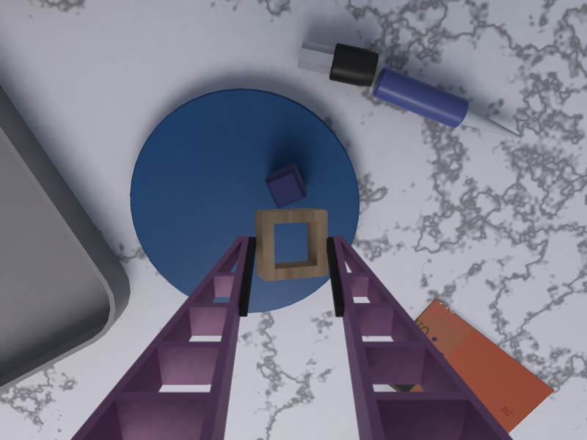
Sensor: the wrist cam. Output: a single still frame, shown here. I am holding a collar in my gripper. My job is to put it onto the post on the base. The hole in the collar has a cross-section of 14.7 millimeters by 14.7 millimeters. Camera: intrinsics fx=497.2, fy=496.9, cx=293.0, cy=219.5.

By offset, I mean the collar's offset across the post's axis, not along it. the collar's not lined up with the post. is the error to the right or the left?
to the right
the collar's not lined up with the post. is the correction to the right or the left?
to the left
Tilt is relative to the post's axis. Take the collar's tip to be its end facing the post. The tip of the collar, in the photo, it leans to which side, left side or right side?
left
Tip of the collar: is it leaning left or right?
Left.
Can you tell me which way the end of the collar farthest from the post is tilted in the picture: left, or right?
Right
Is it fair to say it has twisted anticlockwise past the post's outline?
No
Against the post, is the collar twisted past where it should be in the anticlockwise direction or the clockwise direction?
clockwise
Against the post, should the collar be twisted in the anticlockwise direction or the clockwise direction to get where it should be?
anticlockwise
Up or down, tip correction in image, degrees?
Up 8.6°
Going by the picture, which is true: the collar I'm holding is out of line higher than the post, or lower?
lower
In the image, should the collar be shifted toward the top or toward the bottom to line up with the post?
Toward the top
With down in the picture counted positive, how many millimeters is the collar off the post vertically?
8 mm
